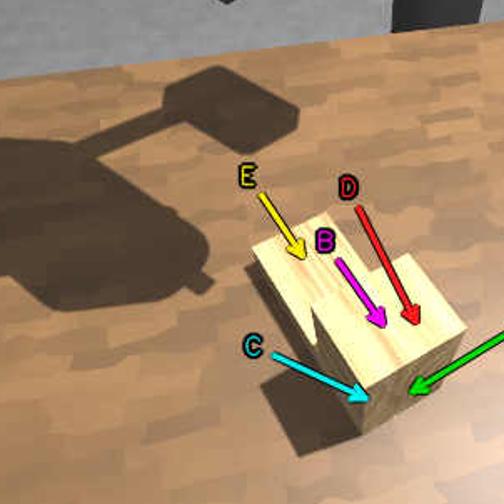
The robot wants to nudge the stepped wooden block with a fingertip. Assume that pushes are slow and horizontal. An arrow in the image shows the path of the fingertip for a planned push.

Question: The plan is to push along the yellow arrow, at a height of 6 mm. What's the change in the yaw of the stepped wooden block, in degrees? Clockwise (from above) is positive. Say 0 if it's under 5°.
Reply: 0
